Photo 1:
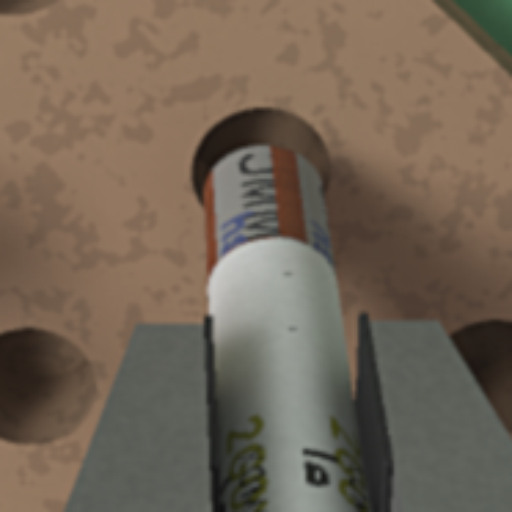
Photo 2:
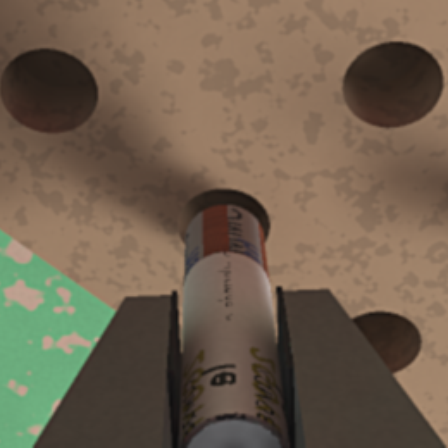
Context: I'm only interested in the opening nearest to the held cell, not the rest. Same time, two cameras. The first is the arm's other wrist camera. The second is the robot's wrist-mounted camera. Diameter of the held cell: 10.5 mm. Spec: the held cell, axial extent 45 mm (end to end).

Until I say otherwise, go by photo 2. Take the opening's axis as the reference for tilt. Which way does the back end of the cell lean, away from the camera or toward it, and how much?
Toward the camera, 11 degrees.
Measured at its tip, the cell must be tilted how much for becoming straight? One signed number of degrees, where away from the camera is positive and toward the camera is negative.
-11°
